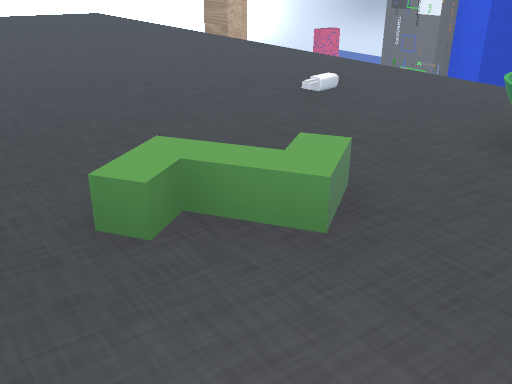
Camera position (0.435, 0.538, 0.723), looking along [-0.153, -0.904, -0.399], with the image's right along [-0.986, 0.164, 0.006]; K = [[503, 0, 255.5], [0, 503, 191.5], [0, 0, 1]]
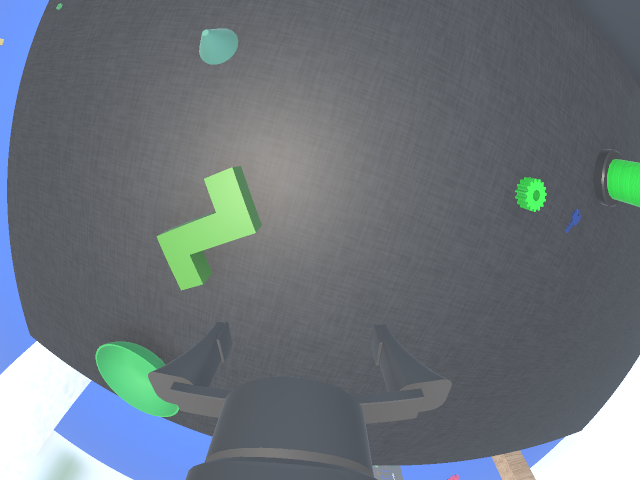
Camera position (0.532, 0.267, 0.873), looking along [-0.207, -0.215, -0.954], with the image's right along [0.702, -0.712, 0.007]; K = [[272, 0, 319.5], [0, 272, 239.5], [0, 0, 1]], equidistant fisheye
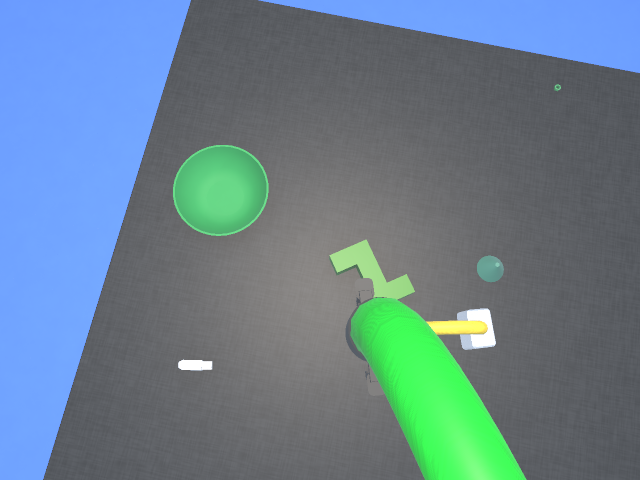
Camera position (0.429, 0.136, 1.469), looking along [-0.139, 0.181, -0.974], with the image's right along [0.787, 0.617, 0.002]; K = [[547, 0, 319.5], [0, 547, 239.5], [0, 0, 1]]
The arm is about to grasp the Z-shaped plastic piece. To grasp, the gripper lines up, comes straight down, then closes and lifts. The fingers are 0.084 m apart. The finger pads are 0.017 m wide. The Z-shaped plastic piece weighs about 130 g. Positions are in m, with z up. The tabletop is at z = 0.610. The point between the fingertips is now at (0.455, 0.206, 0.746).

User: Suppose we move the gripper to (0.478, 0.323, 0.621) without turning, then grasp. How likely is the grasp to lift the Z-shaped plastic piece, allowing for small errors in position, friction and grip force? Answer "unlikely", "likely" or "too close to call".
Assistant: unlikely

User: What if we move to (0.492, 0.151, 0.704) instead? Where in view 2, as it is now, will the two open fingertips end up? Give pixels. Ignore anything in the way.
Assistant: (335, 313) and (441, 308)

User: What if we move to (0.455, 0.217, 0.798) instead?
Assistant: (182, 383) and (375, 394)

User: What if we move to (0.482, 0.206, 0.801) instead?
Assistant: (231, 379) and (443, 373)

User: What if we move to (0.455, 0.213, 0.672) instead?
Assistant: (248, 274) and (350, 275)
